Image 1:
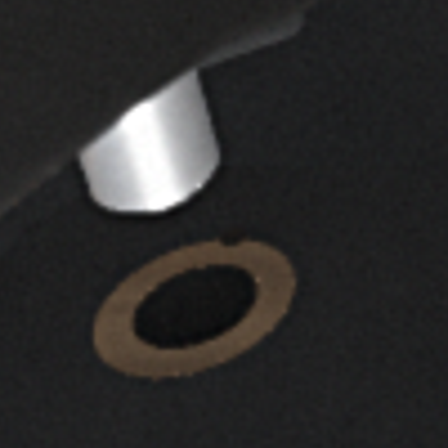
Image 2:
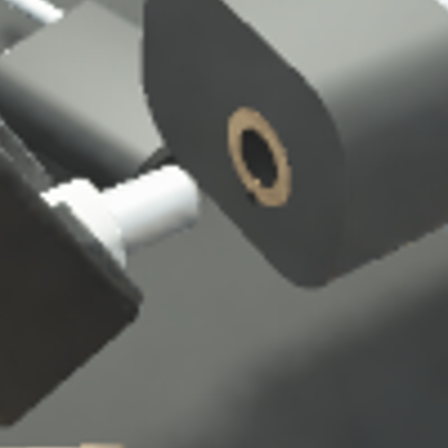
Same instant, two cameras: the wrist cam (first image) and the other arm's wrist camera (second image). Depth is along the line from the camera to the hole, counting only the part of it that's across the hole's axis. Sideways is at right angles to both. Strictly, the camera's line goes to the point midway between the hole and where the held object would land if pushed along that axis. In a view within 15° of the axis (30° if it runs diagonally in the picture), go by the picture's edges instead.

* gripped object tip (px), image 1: (159, 183)
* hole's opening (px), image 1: (196, 305)
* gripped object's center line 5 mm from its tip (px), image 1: (143, 129)
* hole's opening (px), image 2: (258, 157)
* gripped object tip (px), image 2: (188, 193)
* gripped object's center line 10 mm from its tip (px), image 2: (123, 220)
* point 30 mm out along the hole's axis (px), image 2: (64, 240)
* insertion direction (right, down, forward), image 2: [0.82, -0.31, 0.49]
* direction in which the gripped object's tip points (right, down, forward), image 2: [0.82, -0.31, 0.49]
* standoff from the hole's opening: 11.5 mm
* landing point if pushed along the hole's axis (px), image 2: (259, 162)
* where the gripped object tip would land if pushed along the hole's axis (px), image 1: (195, 299)
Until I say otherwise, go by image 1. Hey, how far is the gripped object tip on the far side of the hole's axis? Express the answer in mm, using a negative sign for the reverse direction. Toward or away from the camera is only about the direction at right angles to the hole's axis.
0.7
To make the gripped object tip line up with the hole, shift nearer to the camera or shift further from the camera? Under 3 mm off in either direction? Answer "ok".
ok
